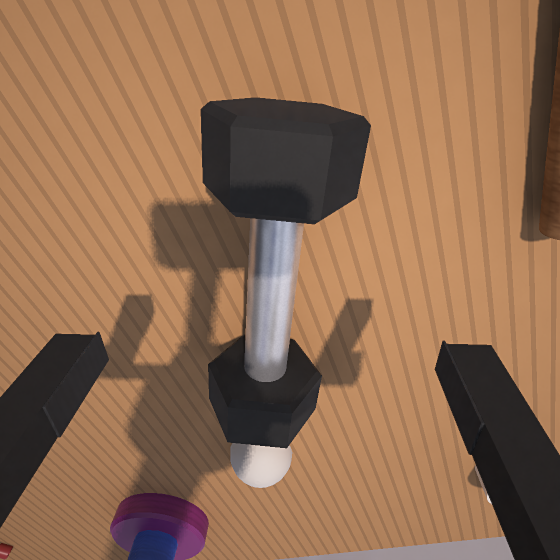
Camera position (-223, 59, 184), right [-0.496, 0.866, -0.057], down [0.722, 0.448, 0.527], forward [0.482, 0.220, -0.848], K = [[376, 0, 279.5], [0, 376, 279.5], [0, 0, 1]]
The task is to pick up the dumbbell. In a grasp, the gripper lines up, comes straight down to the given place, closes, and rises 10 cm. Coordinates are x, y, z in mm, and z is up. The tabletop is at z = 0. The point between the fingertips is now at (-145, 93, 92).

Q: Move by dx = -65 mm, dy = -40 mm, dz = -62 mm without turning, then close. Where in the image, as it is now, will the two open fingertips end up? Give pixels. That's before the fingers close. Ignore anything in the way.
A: (124, 73) and (427, 68)

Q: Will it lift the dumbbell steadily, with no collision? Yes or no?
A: No
